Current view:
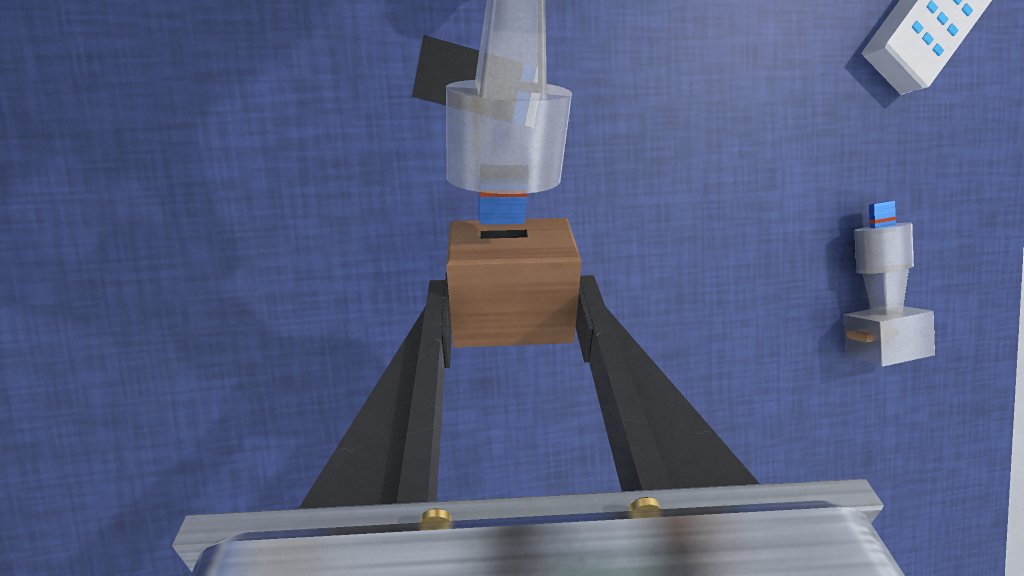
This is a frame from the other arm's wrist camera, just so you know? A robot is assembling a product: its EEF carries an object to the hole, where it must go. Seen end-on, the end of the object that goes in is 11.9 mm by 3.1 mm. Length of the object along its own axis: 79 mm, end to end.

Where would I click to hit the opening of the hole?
[504, 234]
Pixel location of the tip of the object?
[501, 221]
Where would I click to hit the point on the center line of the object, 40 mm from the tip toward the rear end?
[511, 57]
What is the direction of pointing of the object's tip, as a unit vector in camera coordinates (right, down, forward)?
[-0.07, 0.81, 0.58]
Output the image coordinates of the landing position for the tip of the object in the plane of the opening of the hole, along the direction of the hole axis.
[501, 248]
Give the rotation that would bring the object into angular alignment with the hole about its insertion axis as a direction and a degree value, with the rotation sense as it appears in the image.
clockwise 4.4 deg
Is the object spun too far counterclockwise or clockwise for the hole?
Counterclockwise
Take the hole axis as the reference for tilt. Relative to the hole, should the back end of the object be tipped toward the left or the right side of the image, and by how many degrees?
Toward the left side, 3.9 degrees
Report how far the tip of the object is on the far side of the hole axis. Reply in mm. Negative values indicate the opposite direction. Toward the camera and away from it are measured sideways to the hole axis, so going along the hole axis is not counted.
-8.1
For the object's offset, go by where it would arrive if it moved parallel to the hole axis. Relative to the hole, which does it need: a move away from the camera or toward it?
away
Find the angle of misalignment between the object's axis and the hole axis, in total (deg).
4.0°
